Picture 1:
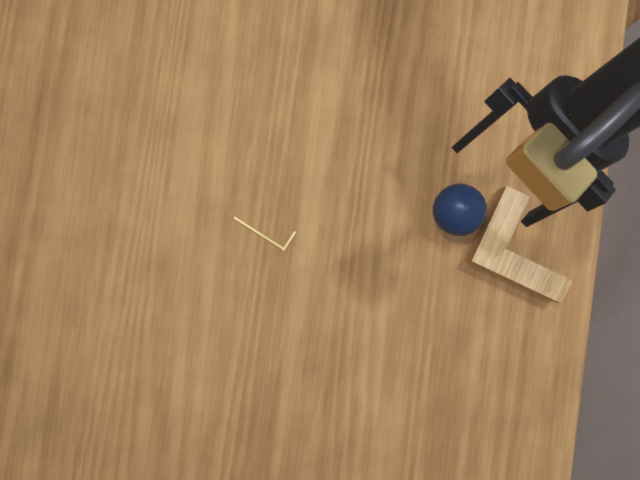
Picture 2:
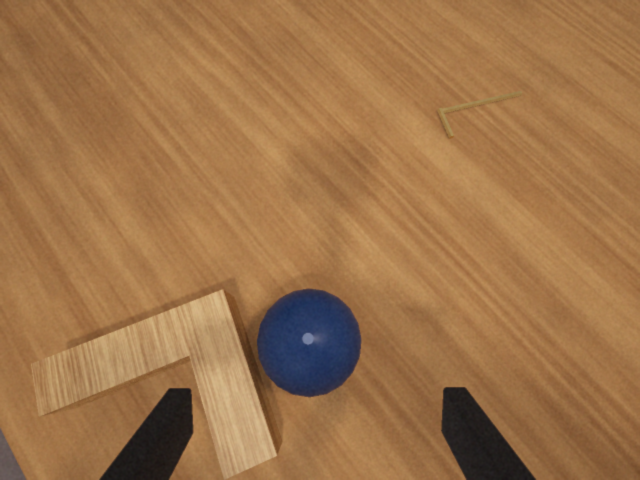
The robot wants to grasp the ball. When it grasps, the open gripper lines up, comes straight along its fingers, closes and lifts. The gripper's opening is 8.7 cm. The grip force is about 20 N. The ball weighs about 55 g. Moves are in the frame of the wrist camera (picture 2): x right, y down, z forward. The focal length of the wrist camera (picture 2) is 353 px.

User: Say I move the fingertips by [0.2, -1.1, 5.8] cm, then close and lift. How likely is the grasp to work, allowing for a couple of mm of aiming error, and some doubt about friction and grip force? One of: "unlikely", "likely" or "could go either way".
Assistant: likely
